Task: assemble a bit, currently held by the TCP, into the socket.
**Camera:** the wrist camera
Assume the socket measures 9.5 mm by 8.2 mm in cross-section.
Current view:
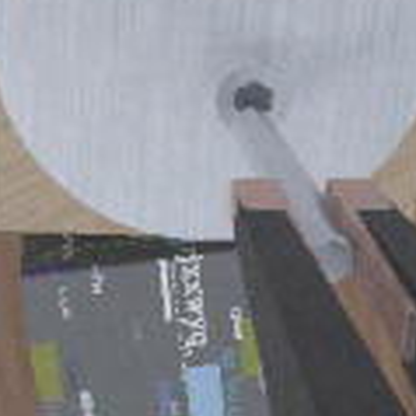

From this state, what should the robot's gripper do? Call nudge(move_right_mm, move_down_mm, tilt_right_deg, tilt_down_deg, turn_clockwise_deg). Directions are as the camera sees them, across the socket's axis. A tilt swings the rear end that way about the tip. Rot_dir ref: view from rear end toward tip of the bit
nudge(2.1, -3.1, 0, 0, 3)
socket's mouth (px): (253, 101)
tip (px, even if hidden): (250, 124)
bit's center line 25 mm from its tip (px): (276, 167)
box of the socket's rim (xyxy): [235, 82, 272, 119]
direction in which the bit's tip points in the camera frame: [-0.03, -0.23, 0.97]
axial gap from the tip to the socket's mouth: 7.2 mm
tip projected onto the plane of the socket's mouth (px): (244, 113)
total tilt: 0.0°
